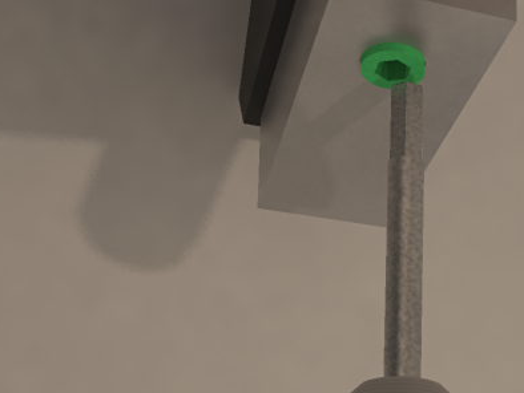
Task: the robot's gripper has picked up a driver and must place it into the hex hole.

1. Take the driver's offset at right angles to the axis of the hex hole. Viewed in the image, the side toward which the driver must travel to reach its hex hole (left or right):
Left
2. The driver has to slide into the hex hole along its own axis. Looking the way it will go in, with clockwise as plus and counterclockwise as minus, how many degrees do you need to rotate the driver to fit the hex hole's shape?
+19°
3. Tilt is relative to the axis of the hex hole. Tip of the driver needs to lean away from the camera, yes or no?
Yes
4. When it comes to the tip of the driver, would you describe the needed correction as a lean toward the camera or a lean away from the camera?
Away
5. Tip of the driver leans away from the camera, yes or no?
No
